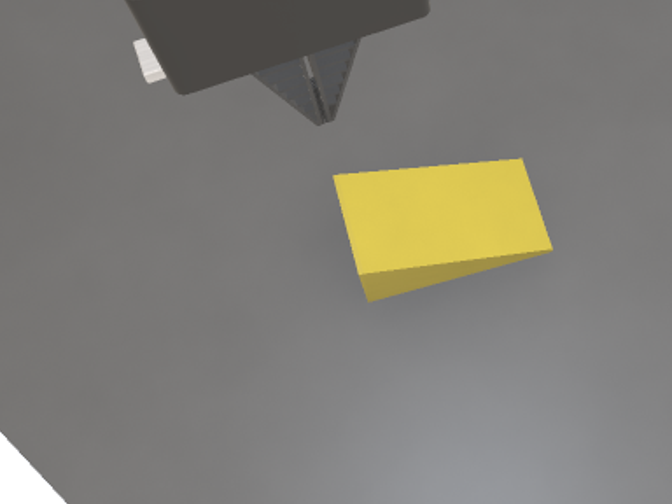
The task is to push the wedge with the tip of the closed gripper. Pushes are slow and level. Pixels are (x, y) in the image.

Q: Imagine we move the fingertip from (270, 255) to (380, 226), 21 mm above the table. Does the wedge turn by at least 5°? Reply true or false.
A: false
